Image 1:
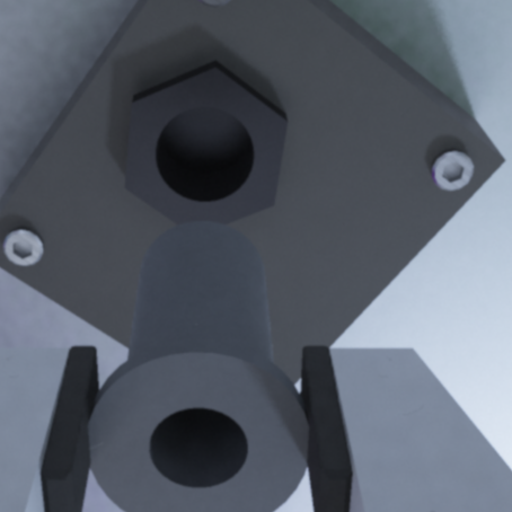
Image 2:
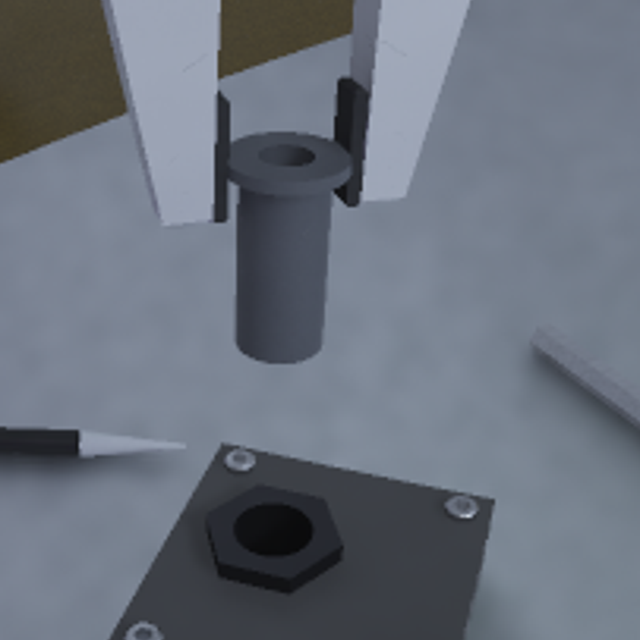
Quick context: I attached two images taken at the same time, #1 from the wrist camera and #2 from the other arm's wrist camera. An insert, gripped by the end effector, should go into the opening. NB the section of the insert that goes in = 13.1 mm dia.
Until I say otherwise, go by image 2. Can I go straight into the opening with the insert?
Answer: Yes. It's lined up and straight, so guide it straight in.
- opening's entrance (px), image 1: (204, 155)
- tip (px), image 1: (202, 278)
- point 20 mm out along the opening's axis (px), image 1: (203, 212)
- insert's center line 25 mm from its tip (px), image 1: (199, 415)
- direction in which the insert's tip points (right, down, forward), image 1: [0.00, -0.50, 0.87]
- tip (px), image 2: (279, 340)
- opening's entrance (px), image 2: (273, 529)
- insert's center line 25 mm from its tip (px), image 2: (285, 186)
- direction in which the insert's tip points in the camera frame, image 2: [-0.08, 0.83, 0.55]
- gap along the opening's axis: 38 mm
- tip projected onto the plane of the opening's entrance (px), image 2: (274, 528)
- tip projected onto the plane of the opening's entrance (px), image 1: (205, 155)
